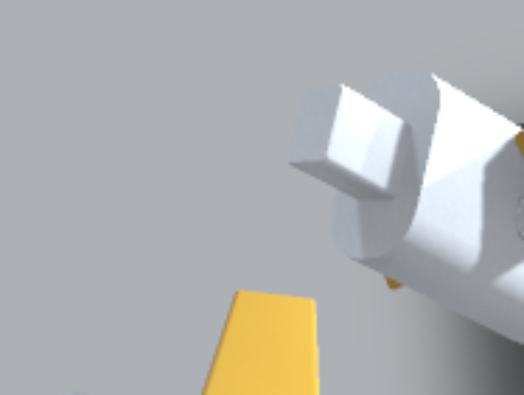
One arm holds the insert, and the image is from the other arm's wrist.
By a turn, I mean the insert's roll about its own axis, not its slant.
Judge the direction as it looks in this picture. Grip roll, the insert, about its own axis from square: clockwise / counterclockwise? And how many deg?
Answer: clockwise, 23°
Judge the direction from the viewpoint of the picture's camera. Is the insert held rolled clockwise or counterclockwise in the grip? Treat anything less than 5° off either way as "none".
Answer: clockwise
